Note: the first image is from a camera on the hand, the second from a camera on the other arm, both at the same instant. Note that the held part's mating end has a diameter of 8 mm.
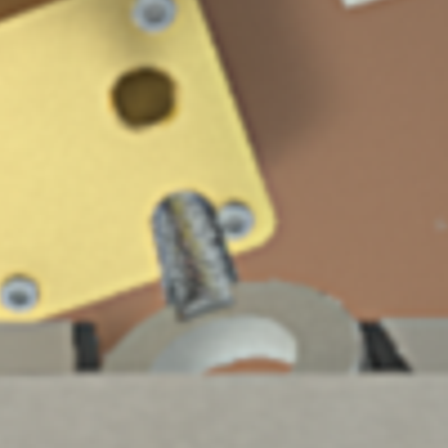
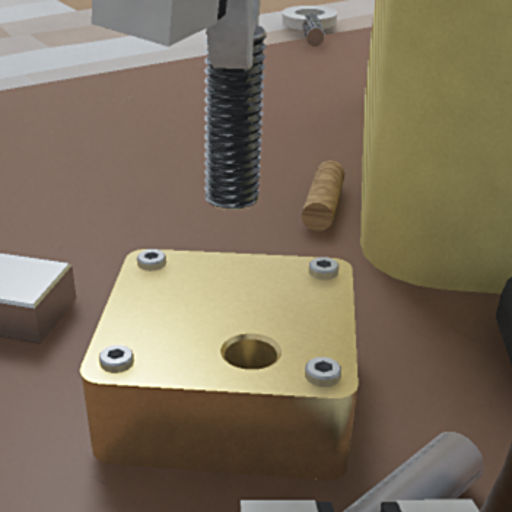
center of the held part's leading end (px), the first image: (183, 218)
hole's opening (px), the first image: (144, 99)
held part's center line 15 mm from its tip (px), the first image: (202, 287)
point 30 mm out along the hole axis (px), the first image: (171, 207)
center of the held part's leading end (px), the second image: (231, 198)
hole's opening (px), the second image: (250, 351)
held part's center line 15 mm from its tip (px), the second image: (234, 95)
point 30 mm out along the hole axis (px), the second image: (254, 183)
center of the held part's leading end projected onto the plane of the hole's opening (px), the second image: (231, 352)
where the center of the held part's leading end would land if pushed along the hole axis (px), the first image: (157, 118)
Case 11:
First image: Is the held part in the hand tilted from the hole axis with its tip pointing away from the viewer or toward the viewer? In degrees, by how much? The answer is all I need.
1° away
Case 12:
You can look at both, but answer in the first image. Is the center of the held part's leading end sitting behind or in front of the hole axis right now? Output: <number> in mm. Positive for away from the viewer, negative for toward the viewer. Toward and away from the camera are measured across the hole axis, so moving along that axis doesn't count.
3
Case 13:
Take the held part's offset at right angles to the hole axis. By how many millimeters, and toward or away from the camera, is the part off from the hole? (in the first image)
3 mm away from the camera.
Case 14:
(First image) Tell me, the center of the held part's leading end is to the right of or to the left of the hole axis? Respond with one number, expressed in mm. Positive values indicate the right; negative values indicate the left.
1
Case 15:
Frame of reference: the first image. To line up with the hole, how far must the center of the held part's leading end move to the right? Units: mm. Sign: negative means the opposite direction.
-1
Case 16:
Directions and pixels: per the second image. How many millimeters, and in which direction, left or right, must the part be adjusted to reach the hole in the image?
3 mm, right
